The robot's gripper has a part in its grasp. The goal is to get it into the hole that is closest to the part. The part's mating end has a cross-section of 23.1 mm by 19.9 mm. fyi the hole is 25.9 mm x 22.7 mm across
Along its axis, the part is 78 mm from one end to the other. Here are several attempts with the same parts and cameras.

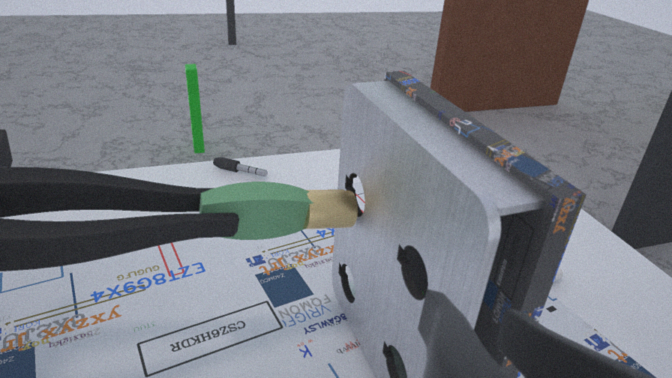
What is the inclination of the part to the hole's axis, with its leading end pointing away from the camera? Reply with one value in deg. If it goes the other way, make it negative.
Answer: 2
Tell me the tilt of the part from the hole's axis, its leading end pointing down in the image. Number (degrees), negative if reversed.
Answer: 7
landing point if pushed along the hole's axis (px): [353, 208]

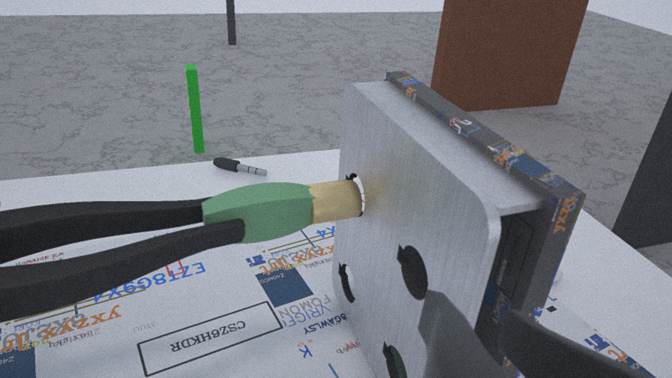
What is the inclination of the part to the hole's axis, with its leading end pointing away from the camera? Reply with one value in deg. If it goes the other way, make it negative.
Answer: 0
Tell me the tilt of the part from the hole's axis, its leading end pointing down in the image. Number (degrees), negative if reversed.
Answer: 0
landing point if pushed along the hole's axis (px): [355, 198]

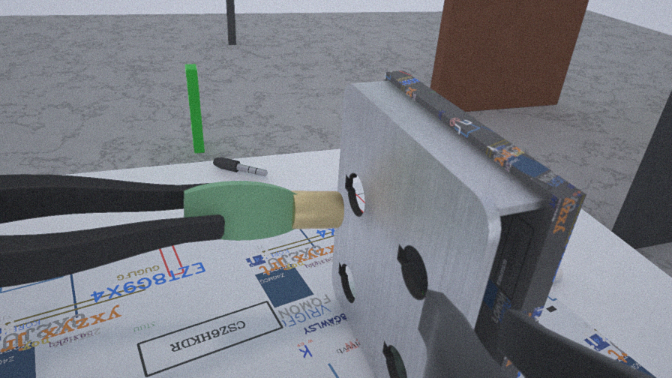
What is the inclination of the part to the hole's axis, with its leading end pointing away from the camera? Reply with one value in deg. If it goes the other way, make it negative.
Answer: 2
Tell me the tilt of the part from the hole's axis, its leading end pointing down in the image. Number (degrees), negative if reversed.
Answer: 8
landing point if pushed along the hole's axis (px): [353, 207]

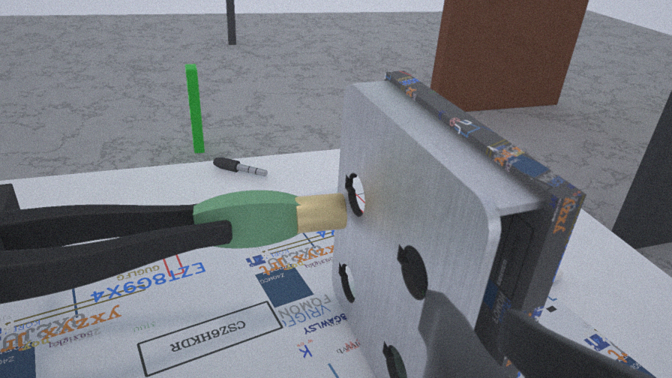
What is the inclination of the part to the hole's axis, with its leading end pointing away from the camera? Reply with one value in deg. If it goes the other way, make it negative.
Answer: -8
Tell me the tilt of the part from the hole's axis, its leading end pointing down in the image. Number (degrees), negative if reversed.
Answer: 4
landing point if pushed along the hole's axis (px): [350, 209]

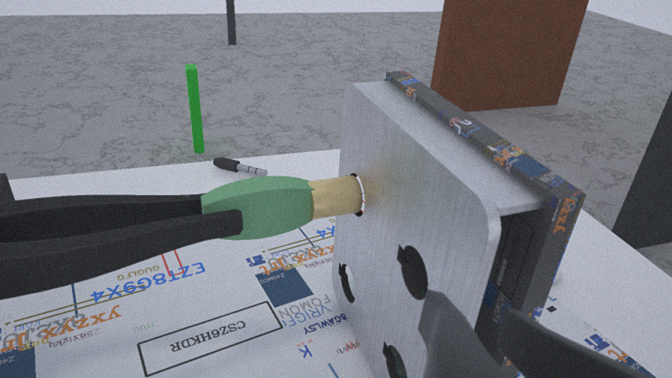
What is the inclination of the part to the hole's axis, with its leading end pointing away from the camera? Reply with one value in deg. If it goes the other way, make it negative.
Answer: 0
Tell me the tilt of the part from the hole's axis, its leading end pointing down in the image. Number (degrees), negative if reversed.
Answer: 0
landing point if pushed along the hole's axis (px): [355, 193]

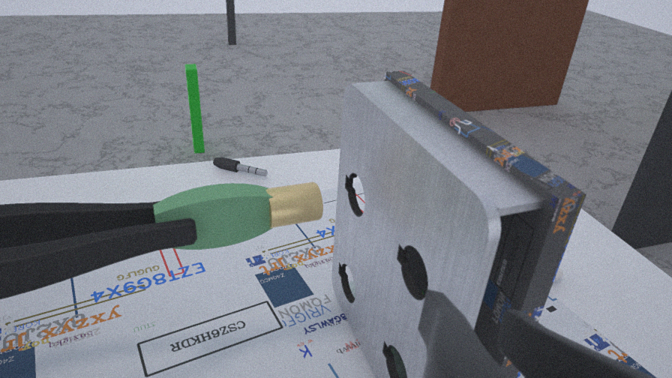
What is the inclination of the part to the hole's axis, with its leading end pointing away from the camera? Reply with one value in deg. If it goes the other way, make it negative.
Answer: 0
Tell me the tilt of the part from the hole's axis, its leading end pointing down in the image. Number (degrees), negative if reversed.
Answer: 0
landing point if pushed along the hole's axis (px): [355, 194]
